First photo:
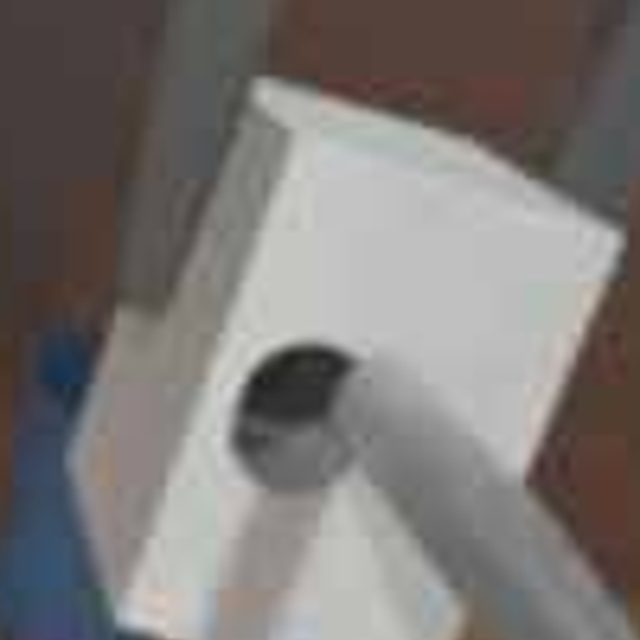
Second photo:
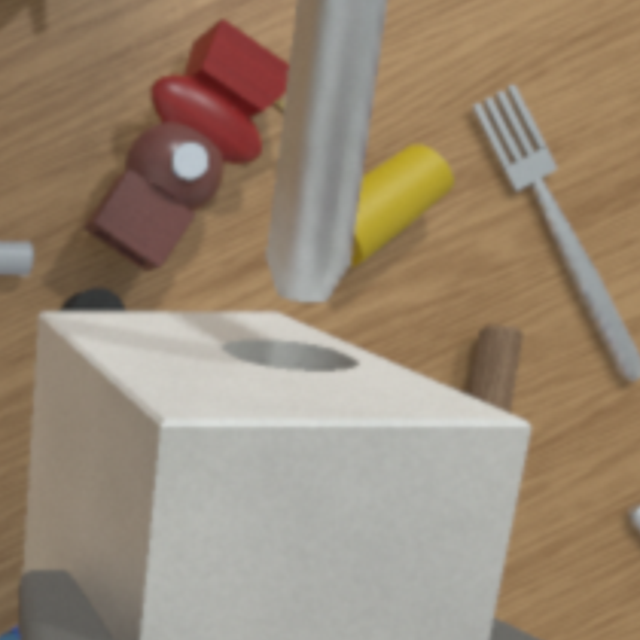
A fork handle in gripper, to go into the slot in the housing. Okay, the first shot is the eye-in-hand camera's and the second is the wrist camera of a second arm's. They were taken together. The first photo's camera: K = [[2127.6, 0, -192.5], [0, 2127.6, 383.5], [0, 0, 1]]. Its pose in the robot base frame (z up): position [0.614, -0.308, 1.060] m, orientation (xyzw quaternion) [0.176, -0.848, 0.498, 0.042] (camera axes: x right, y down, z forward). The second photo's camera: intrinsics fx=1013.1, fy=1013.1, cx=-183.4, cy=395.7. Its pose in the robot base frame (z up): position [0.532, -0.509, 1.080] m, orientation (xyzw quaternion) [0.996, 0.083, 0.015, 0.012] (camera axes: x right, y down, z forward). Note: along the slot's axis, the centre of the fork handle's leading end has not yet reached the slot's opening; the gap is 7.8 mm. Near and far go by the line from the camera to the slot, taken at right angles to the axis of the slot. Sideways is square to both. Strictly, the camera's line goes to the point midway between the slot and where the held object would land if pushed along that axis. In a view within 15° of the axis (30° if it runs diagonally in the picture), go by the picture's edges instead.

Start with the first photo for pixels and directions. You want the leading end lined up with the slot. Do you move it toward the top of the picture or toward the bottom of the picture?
down
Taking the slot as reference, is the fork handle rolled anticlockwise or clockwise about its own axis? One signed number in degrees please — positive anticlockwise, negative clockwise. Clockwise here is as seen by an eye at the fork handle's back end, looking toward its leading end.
0
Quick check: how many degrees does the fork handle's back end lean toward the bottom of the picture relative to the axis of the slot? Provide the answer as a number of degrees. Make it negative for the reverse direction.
0
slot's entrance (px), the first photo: [302, 419]
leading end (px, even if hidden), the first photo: [364, 389]
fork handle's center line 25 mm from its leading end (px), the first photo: [433, 473]
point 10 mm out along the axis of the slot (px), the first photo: [323, 450]
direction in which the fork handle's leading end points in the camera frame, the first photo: [0.03, -0.27, 0.96]
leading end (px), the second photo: [302, 297]
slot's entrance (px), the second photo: [287, 354]
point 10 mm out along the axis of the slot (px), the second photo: [299, 267]
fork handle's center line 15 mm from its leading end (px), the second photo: [321, 152]
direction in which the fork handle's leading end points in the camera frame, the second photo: [0.00, 0.96, 0.27]
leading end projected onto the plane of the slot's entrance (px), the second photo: [293, 367]
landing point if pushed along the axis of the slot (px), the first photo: [347, 367]
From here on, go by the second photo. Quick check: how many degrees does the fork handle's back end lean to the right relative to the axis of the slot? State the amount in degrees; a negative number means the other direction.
0
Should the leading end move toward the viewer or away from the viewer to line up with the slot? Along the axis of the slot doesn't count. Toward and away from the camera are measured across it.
away
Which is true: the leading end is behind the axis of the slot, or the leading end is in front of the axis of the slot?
in front
